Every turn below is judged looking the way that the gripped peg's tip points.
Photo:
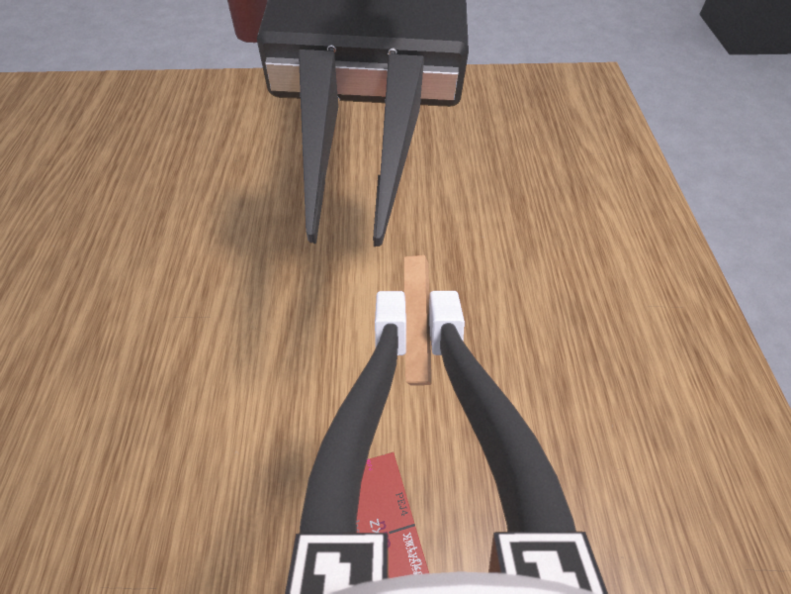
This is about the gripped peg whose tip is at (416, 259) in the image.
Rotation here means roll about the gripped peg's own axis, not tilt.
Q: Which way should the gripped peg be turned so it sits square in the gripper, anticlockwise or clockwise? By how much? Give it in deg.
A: 13.0° clockwise
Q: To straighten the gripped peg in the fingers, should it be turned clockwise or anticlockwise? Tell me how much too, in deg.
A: 13.0° clockwise
